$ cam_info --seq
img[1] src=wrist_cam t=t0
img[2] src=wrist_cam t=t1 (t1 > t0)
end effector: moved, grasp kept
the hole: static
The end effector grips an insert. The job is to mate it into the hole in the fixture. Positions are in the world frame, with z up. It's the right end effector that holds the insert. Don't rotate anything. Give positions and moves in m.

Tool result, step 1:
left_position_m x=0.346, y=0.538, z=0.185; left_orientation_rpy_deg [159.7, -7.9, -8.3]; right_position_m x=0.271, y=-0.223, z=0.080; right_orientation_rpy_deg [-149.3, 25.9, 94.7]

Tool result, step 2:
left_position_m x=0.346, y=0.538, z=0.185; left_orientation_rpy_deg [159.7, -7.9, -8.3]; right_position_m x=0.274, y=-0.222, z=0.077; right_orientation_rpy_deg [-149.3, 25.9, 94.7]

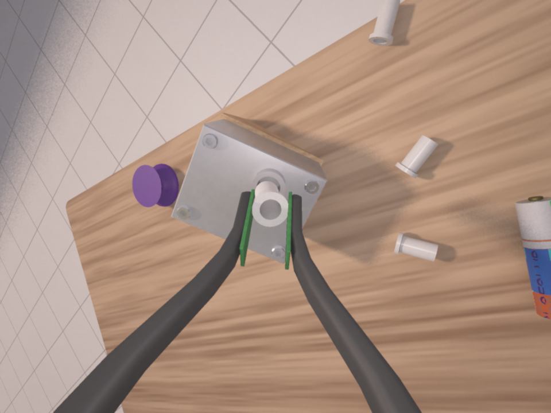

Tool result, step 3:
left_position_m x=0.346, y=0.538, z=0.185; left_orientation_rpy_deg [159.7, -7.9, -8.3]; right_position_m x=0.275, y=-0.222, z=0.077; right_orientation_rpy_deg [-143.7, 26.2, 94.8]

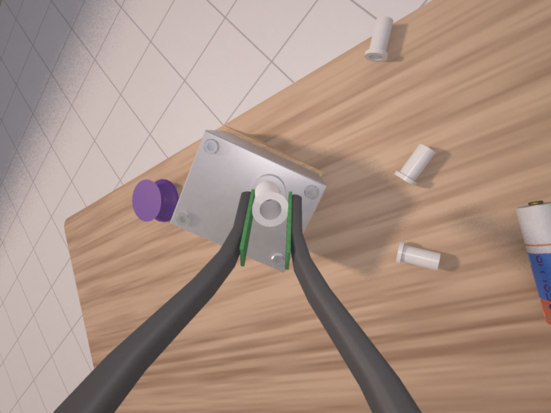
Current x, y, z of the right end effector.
x=0.275, y=-0.222, z=0.077
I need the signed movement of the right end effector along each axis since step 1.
x=0.004, y=0.001, z=-0.003
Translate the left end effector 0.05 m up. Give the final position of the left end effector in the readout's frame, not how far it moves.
x=0.346, y=0.538, z=0.235
